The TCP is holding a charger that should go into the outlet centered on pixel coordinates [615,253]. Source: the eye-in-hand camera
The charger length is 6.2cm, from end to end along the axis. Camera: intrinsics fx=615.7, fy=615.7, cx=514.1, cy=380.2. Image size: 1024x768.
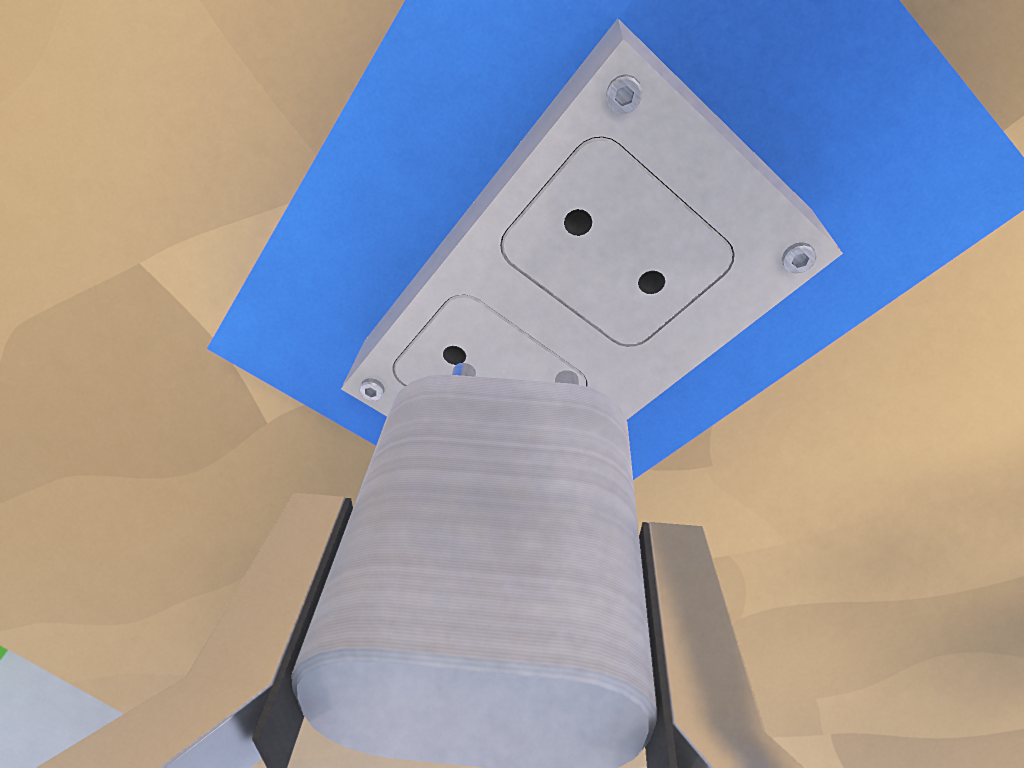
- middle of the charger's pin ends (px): (515, 374)
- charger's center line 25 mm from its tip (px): (503, 472)
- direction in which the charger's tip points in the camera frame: [0.08, -0.61, 0.79]
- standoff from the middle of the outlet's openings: 0.018 m
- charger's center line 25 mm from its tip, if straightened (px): (501, 474)
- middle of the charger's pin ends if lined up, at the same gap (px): (620, 301)
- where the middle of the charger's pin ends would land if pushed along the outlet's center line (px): (523, 322)
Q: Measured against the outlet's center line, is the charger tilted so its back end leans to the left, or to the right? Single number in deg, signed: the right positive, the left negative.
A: 1
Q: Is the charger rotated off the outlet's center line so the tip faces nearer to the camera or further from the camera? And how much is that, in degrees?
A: 1° further
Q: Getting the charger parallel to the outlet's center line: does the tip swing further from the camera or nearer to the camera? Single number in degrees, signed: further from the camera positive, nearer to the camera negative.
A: -1
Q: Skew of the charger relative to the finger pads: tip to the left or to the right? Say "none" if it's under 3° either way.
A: none
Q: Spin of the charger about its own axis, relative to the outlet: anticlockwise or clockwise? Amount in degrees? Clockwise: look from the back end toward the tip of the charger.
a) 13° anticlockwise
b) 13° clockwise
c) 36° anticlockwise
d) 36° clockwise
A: c
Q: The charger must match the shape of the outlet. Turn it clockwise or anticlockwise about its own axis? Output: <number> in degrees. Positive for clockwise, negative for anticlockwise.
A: 36
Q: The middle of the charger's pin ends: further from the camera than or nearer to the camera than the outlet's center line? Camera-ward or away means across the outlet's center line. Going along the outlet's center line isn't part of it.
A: further
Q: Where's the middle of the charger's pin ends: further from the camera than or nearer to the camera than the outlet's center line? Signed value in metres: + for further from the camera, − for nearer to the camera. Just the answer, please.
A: 0.016
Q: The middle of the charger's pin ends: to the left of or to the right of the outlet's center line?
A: left
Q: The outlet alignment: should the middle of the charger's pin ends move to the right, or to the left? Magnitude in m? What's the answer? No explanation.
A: 0.018 m right
